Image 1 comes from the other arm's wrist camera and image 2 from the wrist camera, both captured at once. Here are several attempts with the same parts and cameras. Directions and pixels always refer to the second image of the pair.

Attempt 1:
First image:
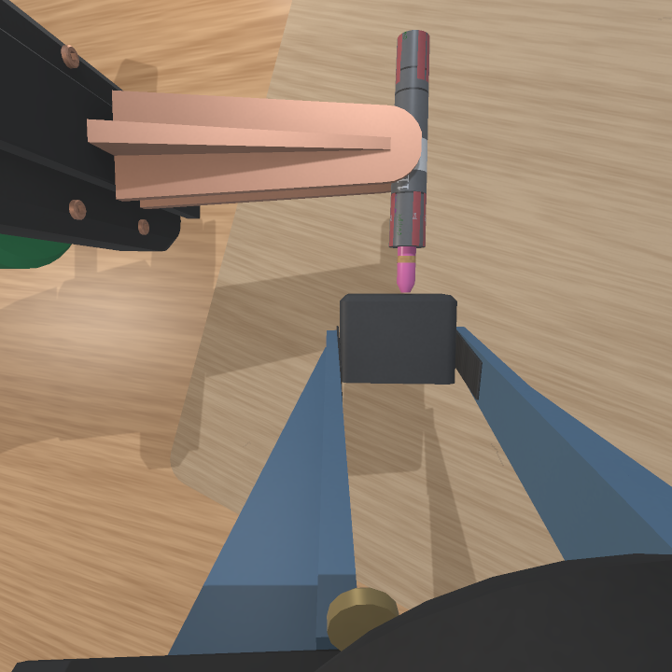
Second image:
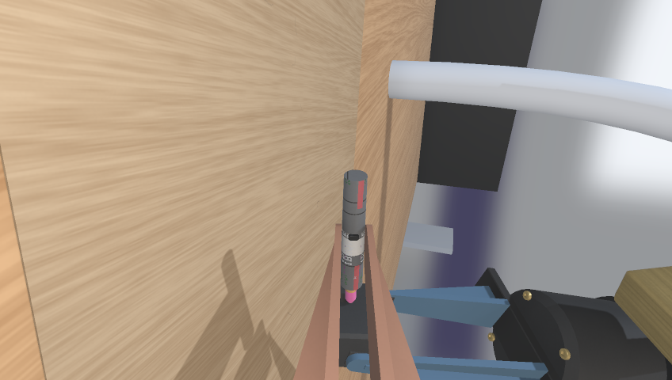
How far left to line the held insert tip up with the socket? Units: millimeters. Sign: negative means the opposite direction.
3.4
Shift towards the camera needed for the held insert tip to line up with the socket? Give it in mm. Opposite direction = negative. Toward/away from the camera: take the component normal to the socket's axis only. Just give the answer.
-2.0
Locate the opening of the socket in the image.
(343, 297)
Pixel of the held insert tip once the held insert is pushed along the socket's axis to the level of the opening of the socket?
(350, 301)
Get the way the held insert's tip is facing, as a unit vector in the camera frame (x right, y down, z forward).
[-0.01, 0.85, 0.53]

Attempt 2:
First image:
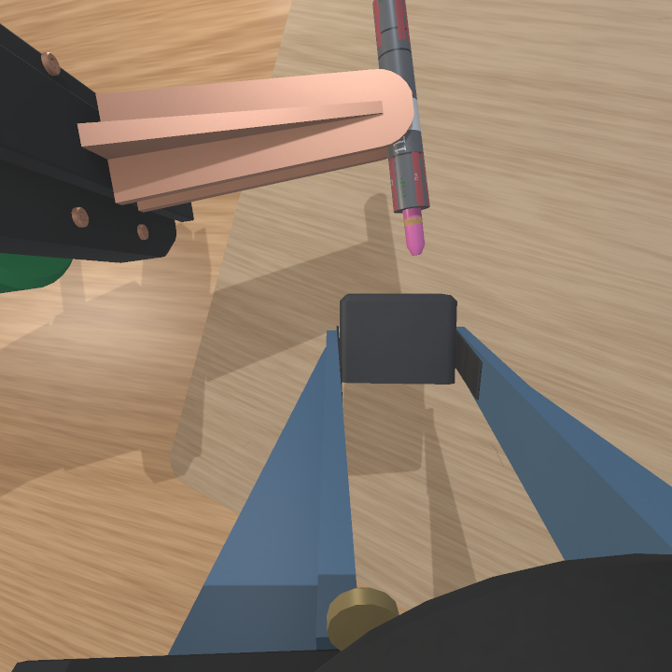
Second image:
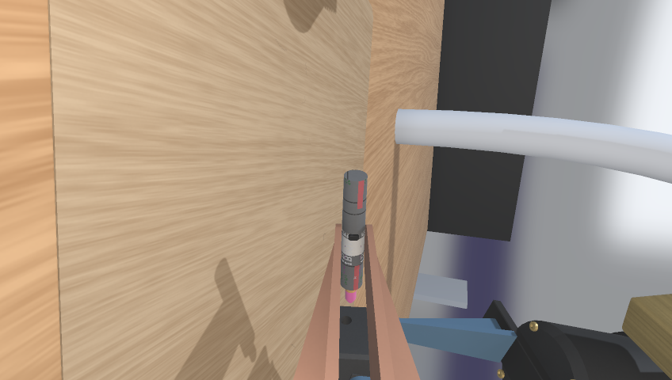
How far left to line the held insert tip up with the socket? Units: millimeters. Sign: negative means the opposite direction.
1.7
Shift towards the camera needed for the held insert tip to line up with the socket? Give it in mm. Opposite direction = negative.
1.0
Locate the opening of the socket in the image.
(346, 320)
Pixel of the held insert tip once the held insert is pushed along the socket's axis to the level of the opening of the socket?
(349, 318)
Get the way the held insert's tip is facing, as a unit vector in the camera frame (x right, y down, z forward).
[-0.01, 0.85, 0.53]
